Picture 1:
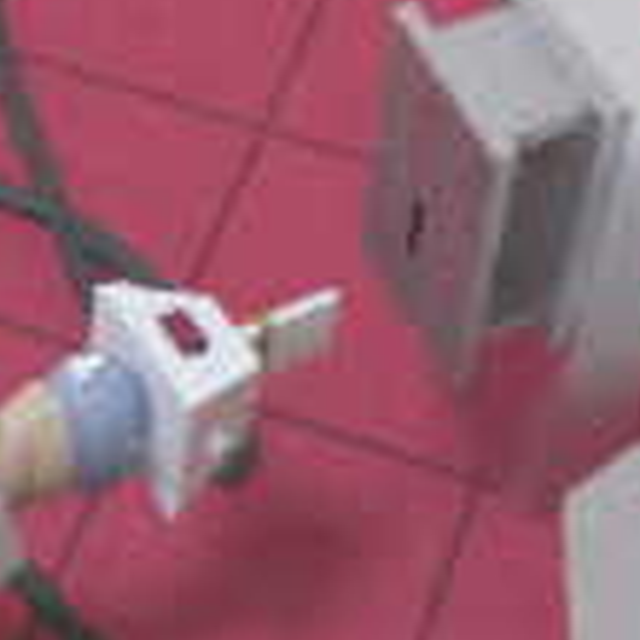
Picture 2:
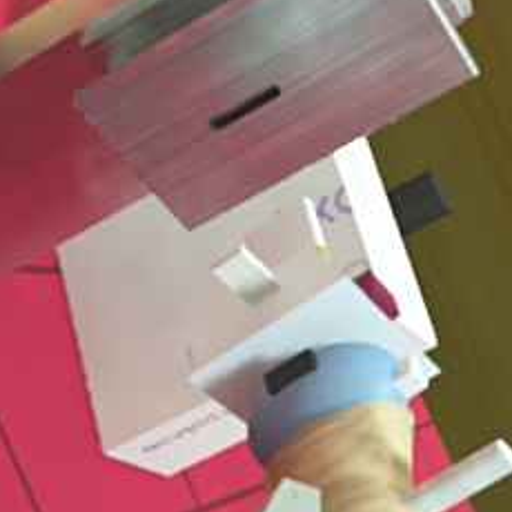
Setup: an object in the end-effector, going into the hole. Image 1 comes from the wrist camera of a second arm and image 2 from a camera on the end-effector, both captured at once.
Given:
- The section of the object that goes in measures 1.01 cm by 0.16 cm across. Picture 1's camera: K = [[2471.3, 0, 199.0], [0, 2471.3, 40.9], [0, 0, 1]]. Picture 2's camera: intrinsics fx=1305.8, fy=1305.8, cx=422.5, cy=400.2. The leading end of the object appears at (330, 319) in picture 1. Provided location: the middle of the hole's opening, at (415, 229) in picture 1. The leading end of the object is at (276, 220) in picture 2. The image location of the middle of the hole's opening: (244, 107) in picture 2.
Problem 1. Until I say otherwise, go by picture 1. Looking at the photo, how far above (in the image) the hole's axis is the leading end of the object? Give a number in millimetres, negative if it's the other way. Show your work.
Tip at (330, 319), hole at (415, 229)
Gap along the axis ≈ 15.2 mm
Pushed straight in, it lands at (444, 276)
Its miss has a component of 54.1 px down in the image
Scale that way ≈ 8.46 px/mm
Offset = 54.1 / 8.46 = 6.4 mm
So: -6.4

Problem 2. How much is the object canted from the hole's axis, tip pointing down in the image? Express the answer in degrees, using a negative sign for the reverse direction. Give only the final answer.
-3

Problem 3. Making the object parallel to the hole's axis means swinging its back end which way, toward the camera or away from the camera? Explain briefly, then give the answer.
If it were straight, the object would be seen about 71° from end-on
It's seen about 64° from end-on
Its back end leans 71 - 64 = 7° toward the camera, so its tip points away from the camera
So: Away

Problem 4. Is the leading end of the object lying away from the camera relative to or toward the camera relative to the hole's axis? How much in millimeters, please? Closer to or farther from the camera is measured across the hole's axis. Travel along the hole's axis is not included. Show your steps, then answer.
Picture 1: tip at (330, 319), hole at (415, 229)
Picture 2: tip at (276, 220), hole at (244, 107)
Let g be the gap along the axis, d the offset away from picture 1's camera, and s the offset downward in picture 1
s ≈ 6.4 mm
In picture 1 it looks 12.9 mm out along the axis: 0.93 g + 0.36 d = 12.9
In picture 2 it looks 3.4 mm across the axis (right is positive): -1.0 d + 0.02 s = 3.4
Solving: g = 15.1 mm, d = -3.3 mm
So: 3.3 mm toward
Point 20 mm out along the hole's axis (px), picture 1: (266, 283)
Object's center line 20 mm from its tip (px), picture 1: (184, 382)
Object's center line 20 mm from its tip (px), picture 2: (306, 333)
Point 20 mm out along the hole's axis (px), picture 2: (247, 202)
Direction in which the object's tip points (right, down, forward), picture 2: [-0.24, -0.72, 0.64]
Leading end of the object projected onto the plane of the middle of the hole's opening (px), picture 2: (272, 149)
